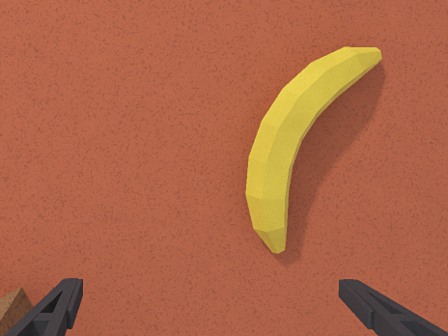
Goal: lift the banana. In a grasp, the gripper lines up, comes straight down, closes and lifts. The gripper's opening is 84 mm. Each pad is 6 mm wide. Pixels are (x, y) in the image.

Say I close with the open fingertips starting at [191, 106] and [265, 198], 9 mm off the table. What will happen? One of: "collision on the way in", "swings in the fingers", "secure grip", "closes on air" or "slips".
collision on the way in
